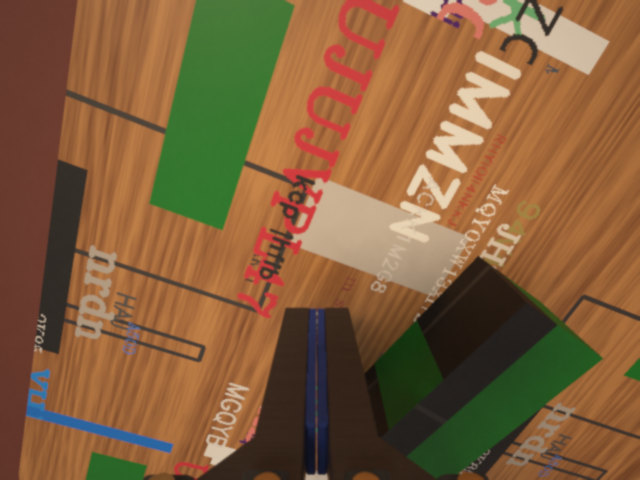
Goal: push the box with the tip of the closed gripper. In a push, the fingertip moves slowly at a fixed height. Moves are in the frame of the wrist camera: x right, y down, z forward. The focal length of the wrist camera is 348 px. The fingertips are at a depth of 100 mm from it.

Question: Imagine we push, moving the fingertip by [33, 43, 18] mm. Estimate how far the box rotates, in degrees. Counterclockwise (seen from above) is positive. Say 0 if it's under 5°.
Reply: 44

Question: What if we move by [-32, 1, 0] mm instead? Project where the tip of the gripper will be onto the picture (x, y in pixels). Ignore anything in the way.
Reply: [206, 330]
